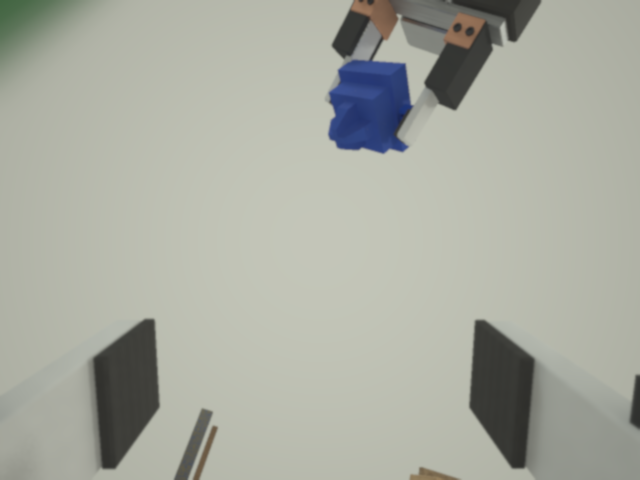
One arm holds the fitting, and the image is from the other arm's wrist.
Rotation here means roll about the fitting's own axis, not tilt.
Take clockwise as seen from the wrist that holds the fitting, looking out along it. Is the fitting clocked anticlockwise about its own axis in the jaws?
no
